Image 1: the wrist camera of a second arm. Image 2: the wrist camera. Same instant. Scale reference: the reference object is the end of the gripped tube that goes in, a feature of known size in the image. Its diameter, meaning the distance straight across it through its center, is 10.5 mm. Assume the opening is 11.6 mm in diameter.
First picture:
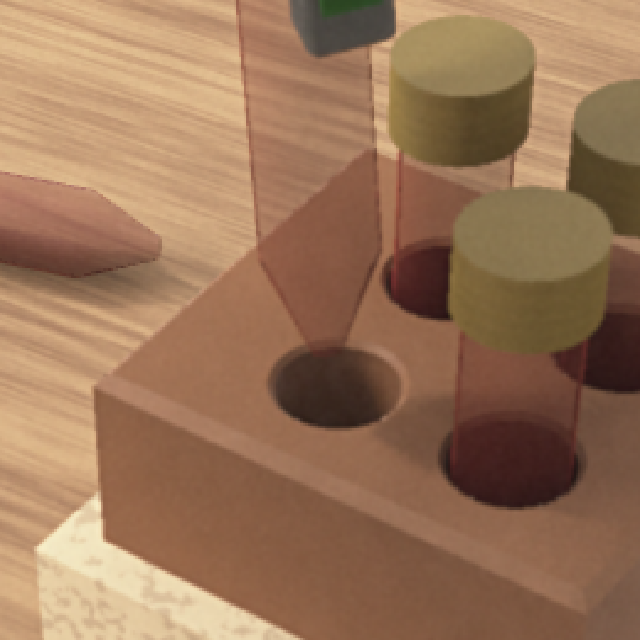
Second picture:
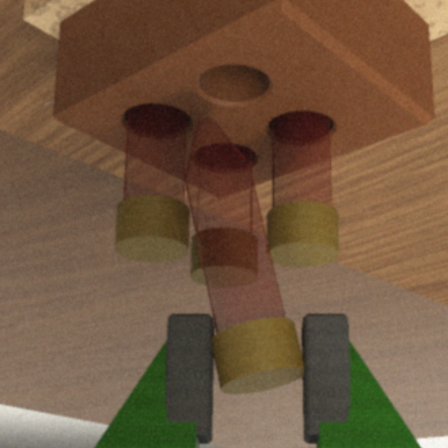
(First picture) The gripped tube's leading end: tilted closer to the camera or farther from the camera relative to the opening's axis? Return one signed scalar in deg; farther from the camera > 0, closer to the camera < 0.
-11
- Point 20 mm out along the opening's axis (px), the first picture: (342, 201)
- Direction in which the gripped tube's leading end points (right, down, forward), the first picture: [0.14, 0.80, 0.58]
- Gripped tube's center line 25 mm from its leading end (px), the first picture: (307, 77)
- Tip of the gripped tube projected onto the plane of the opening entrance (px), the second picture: (206, 78)
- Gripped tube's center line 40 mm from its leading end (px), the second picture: (258, 359)
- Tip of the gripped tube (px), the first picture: (327, 350)
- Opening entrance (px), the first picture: (338, 383)
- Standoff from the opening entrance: 0.0078 m
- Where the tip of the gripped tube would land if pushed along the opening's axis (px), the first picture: (325, 418)
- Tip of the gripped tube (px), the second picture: (205, 121)
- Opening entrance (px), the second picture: (234, 86)
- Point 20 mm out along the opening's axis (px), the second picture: (233, 198)
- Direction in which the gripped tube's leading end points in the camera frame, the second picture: [-0.21, -0.93, 0.30]
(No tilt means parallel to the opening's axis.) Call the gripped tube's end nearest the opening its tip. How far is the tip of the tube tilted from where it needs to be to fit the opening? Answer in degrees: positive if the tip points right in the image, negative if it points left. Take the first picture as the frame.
+5°
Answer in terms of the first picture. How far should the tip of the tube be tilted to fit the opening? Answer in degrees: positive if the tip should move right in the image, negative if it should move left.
-5°
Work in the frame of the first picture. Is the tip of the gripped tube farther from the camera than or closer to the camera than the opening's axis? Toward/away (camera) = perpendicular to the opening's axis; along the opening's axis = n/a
Closer
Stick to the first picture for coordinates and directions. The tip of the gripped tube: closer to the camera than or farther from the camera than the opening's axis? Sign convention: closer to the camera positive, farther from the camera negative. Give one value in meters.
+0.0049
